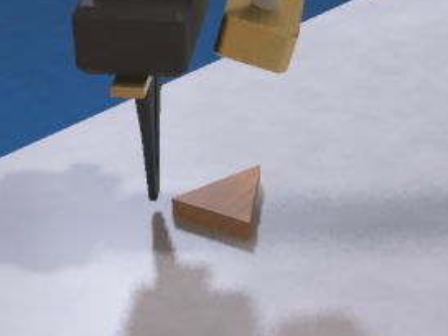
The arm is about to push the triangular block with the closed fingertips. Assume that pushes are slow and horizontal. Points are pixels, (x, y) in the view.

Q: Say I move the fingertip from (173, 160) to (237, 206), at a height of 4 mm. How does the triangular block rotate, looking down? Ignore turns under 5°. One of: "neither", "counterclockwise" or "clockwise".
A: clockwise
